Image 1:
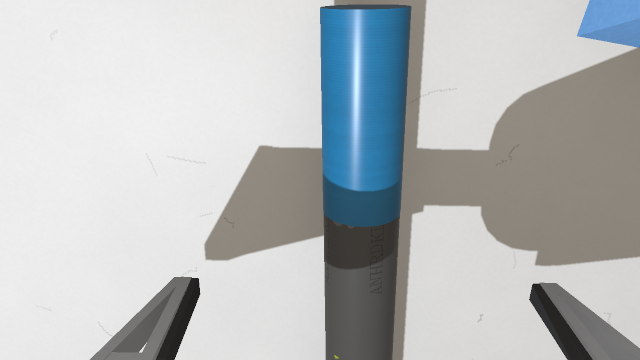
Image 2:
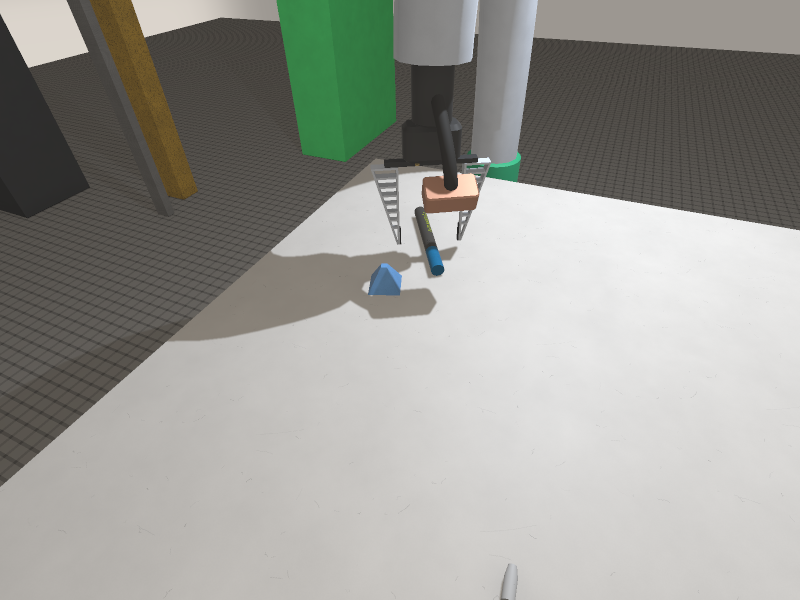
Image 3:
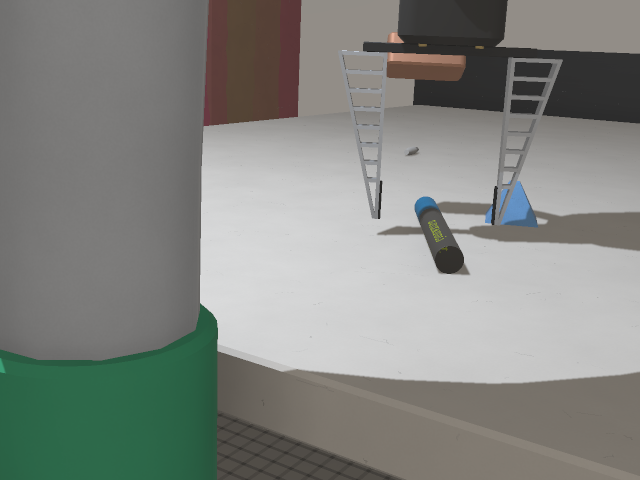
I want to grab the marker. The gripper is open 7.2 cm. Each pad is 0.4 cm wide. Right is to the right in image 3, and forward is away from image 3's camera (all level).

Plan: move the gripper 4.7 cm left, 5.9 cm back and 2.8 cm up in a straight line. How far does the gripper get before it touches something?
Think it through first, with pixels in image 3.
Path of the gripper's tip: (435, 221) to (372, 193)
Height above the table: 1.1 cm to 3.9 cm
Nothing is in the way.
Answer: All the way
